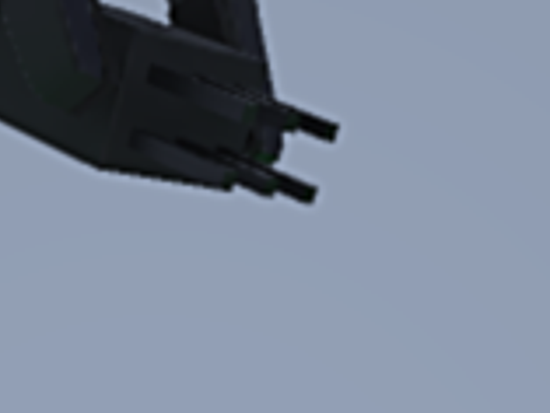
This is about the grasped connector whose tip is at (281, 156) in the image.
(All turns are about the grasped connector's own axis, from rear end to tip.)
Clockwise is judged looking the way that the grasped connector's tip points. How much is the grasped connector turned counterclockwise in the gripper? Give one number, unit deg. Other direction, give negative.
-7
